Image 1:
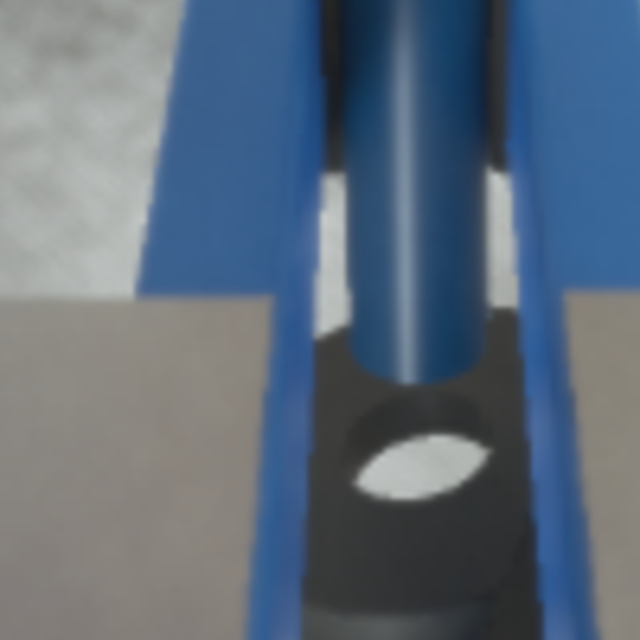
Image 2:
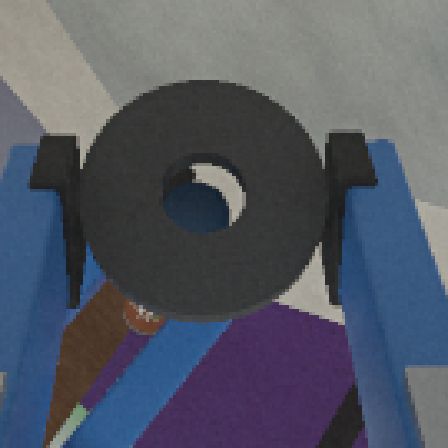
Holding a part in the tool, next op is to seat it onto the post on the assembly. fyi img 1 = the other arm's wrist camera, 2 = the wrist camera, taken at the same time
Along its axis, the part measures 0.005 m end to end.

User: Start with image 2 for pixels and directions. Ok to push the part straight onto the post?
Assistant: Not yet. Tilt the part's back end 6 deg to the right and 6 deg toward the bottom of the picture, pivoting on its leading end. Then push it straight on.
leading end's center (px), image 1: (416, 442)
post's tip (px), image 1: (418, 338)
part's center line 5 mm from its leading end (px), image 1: (426, 486)
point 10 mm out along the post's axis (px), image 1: (419, 433)
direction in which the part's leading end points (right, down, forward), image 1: [-0.17, -0.89, -0.42]
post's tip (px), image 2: (195, 214)
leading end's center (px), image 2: (202, 203)
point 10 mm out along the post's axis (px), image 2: (202, 201)
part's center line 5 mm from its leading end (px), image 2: (202, 192)
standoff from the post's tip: 11 mm
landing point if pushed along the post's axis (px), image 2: (195, 217)
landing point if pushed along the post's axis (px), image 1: (415, 341)
